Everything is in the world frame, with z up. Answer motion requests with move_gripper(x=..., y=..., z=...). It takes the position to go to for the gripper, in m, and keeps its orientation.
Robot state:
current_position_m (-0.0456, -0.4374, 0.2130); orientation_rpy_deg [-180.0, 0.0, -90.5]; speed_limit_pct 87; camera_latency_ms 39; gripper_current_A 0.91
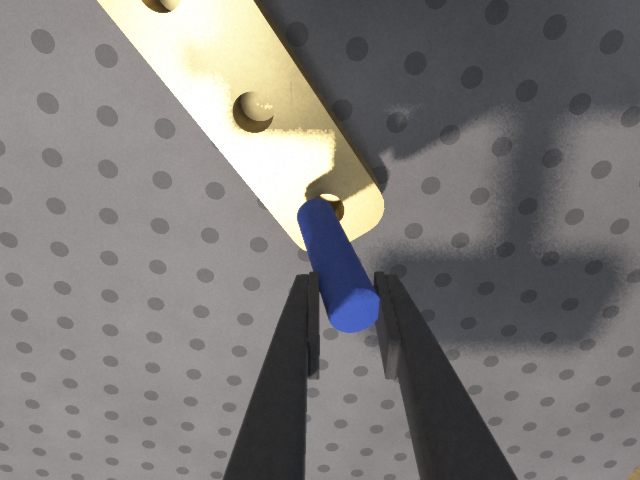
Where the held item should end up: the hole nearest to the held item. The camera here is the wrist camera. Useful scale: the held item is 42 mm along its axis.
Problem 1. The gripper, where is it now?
(-0.0456, -0.4374, 0.2130)
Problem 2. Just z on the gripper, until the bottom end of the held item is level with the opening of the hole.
move_gripper(x=-0.0456, y=-0.4374, z=0.2038)
